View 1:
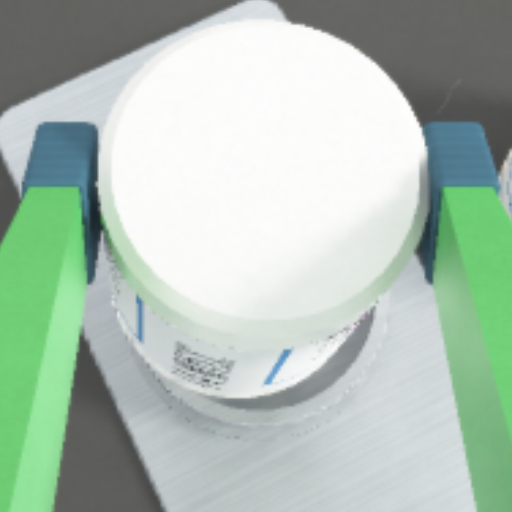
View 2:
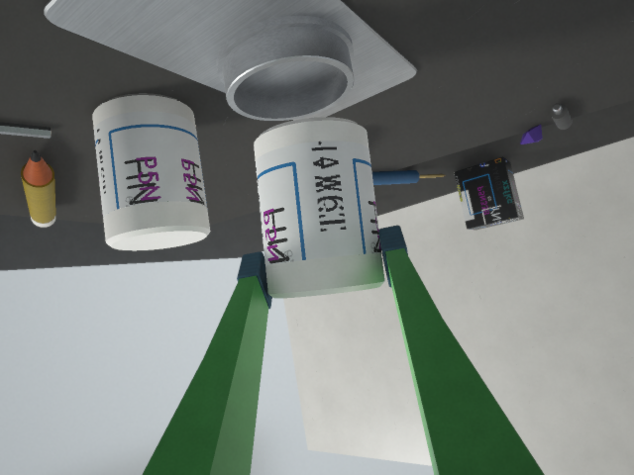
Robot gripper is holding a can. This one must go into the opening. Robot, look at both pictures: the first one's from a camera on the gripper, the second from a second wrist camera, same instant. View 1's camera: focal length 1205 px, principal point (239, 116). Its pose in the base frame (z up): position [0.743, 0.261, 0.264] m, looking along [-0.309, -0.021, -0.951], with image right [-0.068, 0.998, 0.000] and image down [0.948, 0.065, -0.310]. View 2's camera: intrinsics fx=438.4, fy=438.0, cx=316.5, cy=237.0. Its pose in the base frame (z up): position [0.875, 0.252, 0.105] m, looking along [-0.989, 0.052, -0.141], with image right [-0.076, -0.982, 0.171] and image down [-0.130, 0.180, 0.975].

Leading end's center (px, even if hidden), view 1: (234, 273)
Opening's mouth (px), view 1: (258, 290)
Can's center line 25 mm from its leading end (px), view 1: (244, 239)
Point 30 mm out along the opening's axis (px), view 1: (260, 261)
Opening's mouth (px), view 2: (291, 93)
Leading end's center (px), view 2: (310, 136)
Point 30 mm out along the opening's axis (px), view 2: (303, 160)
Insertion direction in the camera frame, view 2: [-0.17, -0.98, 0.14]
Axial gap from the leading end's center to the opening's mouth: 20.7 mm
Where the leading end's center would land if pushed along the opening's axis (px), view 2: (301, 90)
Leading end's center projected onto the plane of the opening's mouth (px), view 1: (235, 292)
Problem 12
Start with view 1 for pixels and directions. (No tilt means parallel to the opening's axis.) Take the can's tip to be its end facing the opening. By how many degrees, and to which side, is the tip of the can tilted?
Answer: 4° to the left
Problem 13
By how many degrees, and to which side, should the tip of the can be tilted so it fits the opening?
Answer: 4° to the right
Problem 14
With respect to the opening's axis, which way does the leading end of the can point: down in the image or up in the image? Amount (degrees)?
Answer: 3° down
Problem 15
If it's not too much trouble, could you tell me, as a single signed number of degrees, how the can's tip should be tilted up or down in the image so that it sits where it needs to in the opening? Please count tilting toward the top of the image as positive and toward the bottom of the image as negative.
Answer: +3°
